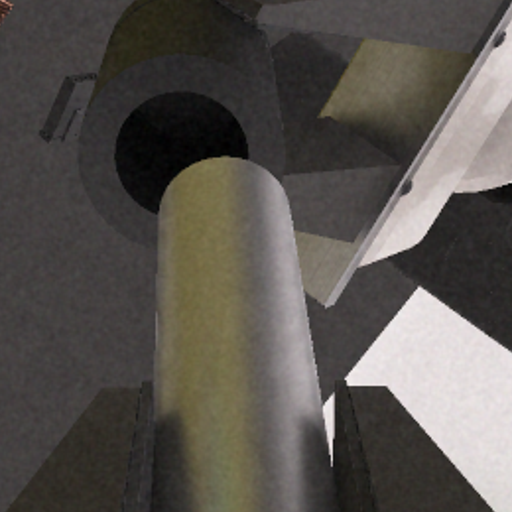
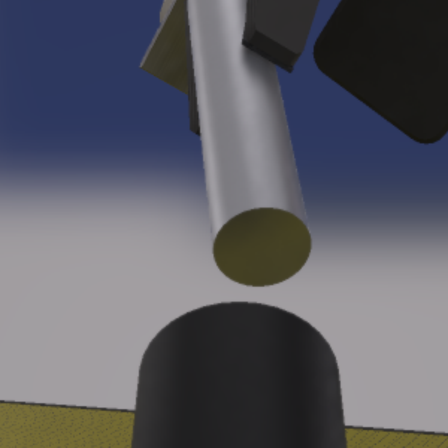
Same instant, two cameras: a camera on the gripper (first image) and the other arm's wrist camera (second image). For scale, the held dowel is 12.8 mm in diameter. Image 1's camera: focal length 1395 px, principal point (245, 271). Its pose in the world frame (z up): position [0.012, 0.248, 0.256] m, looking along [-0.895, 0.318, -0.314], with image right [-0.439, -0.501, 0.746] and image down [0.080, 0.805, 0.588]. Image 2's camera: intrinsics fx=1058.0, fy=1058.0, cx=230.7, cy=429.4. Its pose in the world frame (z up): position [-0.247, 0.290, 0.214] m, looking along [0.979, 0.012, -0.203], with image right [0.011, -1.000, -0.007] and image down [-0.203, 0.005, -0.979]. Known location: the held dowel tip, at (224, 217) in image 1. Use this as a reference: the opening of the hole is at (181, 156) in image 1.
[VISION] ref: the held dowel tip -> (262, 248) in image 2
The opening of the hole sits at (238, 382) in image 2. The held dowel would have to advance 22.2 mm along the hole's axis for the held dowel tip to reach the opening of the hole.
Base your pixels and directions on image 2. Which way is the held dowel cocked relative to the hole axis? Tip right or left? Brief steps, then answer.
Tip at (262, 248)
50 mm back along its center line: (232, 54)
If it were straight, that would be at (257, 76)
The difference has a component of 24.7 px left
At about 6.16 px/mm, that's 24.7 / 6.16 = 4.0 mm
Its tail end leans asin(4.0 / 50) = 5° that way, so its tip points right
Final answer: Right
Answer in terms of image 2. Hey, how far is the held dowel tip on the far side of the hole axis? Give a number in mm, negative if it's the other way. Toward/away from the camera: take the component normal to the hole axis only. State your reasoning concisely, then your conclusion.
Image 2: tip at (262, 248), hole at (238, 382)
Image 1: tip at (224, 217), hole at (181, 156)
Let g be the gap along the axis, d the offset away from image 2's camera, and s the offset to the right in image 2
s ≈ 3.1 mm
In image 2 it looks 17.3 mm out along the axis: 0.65 g - 0.76 d + 0.01 s = 17.3
In image 1 it looks 4.6 mm across the axis (right is positive): -0.9 d + 0.43 s = 4.6
Solving: g = 22.3 mm, d = -3.6 mm
Final answer: -3.6
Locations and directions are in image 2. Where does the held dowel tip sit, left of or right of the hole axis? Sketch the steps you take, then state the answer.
Tip at (262, 248), hole at (238, 382)
Gap along the axis ≈ 22.2 mm
Pushed straight in, it lands at (265, 358)
Its miss has a component of 26.9 px right
Scale that way ≈ 8.68 px/mm
Offset = 26.9 / 8.68 = 3.1 mm
Final answer: Right
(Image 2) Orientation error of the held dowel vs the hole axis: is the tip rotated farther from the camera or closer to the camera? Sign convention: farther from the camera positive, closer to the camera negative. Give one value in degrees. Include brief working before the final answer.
Tip at (262, 248)
50 mm back along its center line: (232, 54)
If it were straight, that would be at (257, 76)
The difference has a component of 23.0 px closer to the camera
At about 5.93 px/mm, that's 23.0 / 5.93 = 3.9 mm
Its tail end leans asin(3.9 / 50) = 4° that way, so its tip points farther from the camera
Final answer: 4
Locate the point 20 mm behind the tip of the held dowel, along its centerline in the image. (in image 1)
(231, 321)
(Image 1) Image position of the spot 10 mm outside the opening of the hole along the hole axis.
(179, 185)
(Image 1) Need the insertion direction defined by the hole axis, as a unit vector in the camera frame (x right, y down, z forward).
[-0.02, -0.38, 0.93]
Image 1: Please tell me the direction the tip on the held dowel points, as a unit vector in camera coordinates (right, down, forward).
[-0.04, -0.48, 0.88]
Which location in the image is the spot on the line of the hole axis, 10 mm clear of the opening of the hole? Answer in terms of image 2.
(238, 329)
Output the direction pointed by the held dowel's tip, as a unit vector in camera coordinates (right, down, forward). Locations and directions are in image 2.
[0.08, 0.74, -0.67]
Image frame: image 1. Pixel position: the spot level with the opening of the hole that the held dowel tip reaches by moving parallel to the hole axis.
(223, 149)
